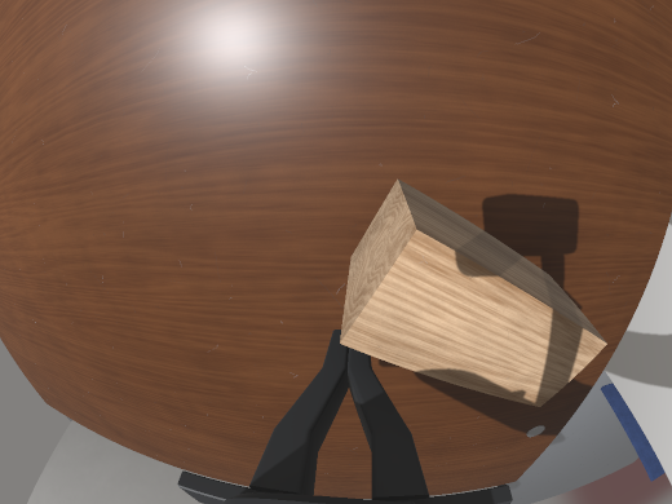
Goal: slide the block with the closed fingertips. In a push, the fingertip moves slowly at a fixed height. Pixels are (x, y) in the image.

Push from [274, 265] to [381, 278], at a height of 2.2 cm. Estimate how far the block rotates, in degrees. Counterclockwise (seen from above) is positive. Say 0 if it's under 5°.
0
